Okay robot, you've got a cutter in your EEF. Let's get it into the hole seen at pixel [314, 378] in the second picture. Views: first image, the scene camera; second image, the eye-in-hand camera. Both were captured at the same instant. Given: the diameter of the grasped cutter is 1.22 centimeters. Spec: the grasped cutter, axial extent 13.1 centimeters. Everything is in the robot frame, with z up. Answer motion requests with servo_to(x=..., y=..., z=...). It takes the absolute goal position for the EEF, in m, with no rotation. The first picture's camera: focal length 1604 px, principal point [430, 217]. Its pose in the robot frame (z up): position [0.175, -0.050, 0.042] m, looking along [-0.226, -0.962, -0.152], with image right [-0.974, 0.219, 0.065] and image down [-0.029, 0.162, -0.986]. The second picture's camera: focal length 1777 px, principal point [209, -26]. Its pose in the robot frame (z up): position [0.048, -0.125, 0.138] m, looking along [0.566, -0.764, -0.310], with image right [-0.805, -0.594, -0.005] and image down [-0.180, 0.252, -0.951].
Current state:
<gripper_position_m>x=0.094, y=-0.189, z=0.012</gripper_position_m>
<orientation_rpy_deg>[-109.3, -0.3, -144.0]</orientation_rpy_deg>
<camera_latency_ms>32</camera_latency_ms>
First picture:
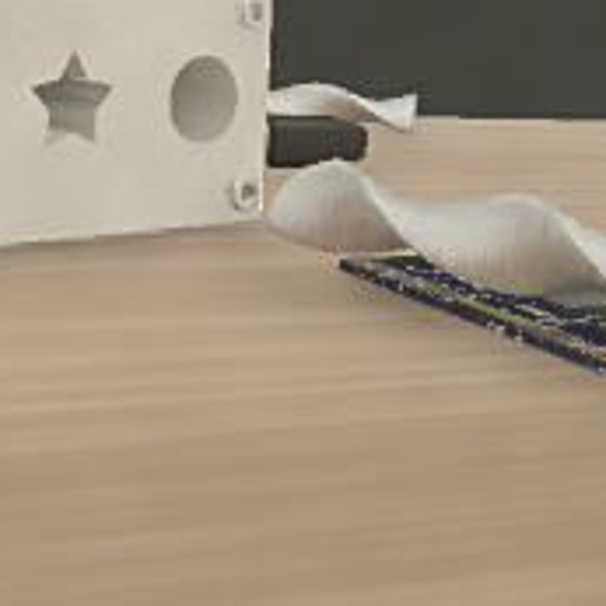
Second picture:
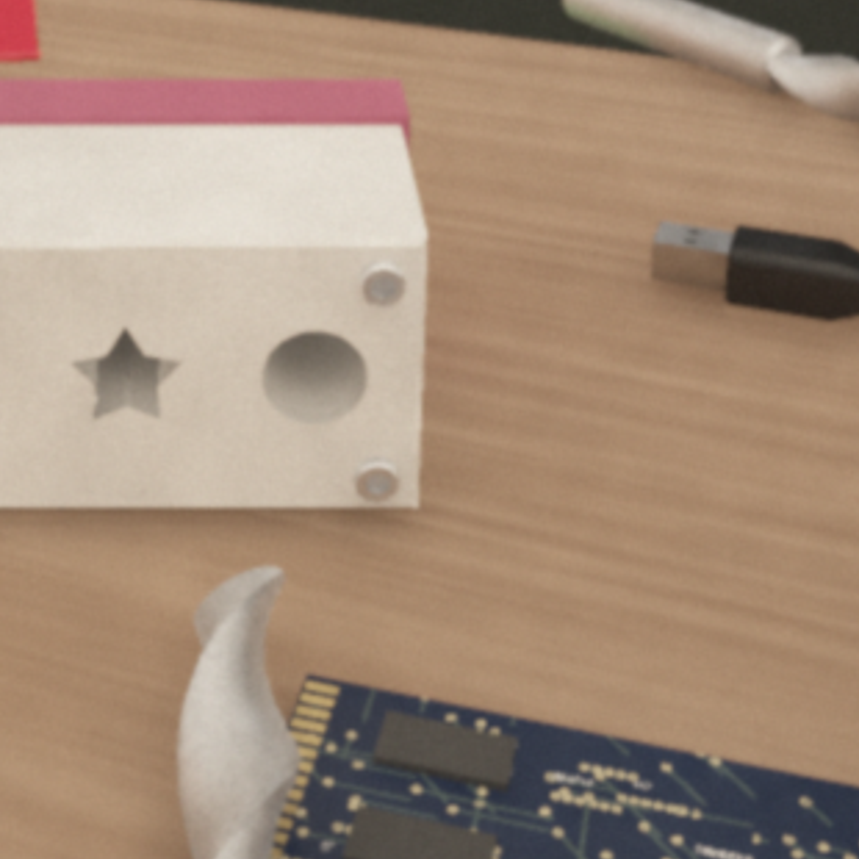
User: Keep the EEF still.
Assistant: servo_to(x=0.094, y=-0.189, z=0.012)
